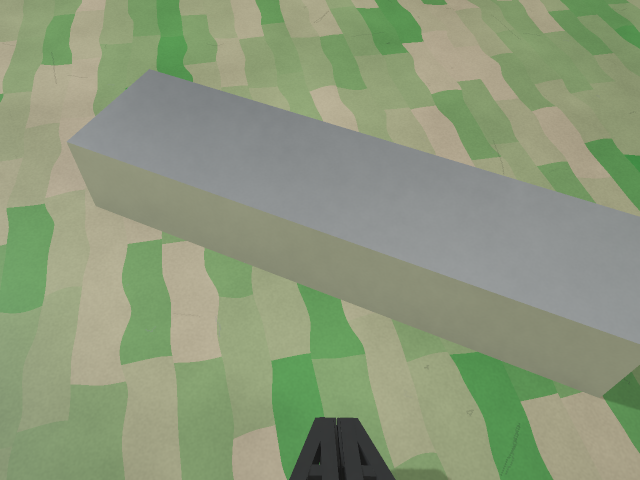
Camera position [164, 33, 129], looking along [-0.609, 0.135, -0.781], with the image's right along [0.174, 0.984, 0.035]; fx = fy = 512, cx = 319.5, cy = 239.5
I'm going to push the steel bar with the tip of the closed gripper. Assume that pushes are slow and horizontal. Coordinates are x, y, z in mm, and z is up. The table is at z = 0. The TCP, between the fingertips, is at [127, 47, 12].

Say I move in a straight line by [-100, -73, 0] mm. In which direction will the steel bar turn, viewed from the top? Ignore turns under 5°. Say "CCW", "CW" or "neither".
neither

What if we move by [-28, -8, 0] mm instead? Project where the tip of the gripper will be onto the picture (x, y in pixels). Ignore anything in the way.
[284, 322]

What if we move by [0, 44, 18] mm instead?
[546, 362]
